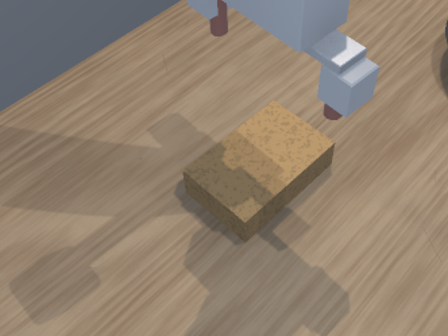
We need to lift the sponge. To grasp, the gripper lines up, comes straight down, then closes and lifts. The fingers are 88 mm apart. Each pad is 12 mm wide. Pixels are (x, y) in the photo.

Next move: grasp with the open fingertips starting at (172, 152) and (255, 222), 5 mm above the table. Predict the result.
A finger hits the sponge on the way in.
